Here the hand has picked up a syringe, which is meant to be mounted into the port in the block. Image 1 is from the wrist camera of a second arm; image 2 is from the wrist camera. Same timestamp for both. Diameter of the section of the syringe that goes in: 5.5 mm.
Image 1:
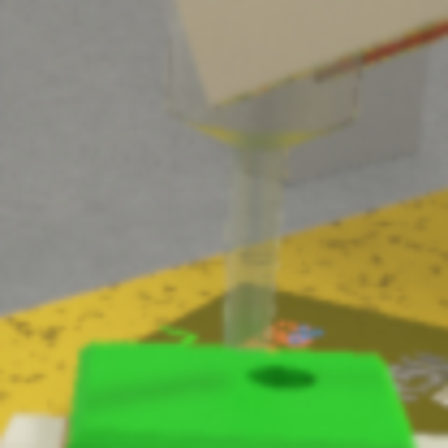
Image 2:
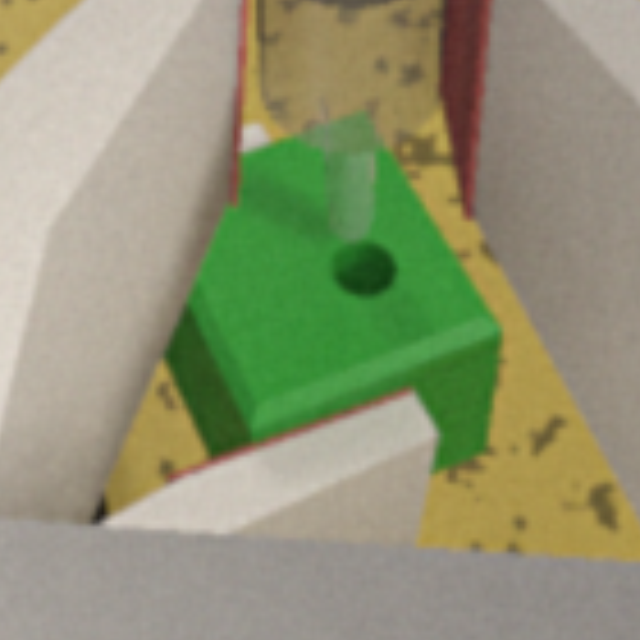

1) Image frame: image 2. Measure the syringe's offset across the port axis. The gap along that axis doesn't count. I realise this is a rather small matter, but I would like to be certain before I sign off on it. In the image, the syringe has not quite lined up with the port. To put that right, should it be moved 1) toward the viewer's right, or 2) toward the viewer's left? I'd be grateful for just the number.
1
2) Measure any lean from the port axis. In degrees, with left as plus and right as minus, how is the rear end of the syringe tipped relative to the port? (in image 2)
+1.5°
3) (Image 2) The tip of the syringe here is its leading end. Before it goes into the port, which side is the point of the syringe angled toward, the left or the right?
It's angled toward the right.
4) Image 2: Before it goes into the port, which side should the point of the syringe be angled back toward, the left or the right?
It should be angled back toward the left.
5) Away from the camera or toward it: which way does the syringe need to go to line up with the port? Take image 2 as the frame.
toward
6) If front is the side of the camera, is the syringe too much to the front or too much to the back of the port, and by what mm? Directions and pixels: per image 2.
Too much to the back, 3 mm.
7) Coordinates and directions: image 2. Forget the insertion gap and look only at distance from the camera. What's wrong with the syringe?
Too far from the camera.
